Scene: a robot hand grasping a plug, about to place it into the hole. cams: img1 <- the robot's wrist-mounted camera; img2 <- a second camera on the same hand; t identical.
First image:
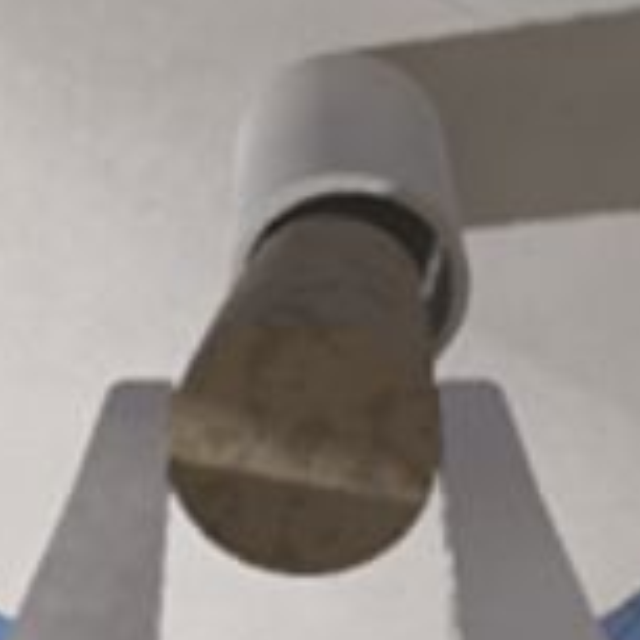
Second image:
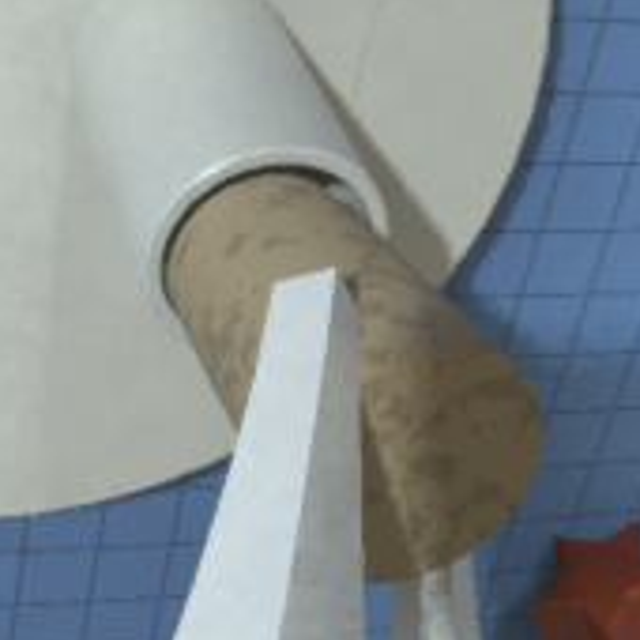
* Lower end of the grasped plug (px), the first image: (331, 307)
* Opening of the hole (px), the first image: (347, 288)
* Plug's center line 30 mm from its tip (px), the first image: (307, 417)
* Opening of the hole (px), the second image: (268, 257)
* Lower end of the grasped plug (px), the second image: (261, 264)
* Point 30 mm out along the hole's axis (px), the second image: (361, 453)
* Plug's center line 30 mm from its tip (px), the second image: (385, 424)
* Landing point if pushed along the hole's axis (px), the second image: (254, 248)
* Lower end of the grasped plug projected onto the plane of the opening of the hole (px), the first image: (331, 295)

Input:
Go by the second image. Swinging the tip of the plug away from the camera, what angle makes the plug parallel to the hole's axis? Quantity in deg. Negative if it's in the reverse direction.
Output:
-5

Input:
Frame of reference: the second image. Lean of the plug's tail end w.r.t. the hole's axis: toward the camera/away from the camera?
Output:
Toward

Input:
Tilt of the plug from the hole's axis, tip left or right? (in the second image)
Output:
Left

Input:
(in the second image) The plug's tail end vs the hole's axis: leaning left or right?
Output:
Right

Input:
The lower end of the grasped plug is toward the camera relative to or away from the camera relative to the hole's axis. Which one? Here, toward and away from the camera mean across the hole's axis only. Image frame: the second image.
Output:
Toward

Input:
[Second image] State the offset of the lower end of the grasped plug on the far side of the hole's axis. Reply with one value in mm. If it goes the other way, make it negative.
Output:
-2
